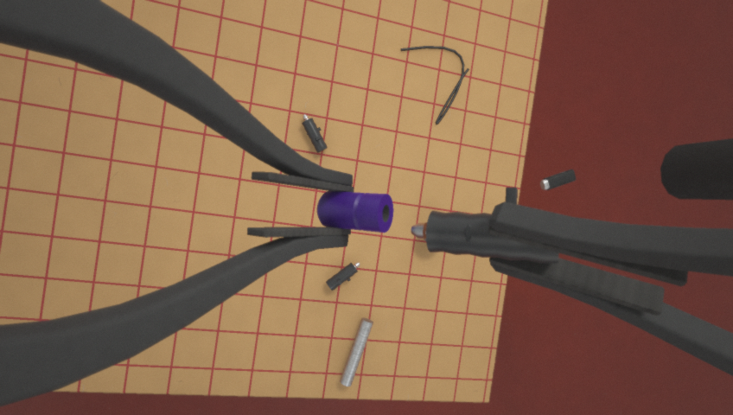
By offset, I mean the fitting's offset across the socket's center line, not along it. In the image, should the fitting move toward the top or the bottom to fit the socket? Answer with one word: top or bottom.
top
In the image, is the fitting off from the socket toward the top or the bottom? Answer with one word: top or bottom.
bottom
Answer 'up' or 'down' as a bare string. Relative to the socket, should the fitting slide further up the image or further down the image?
up
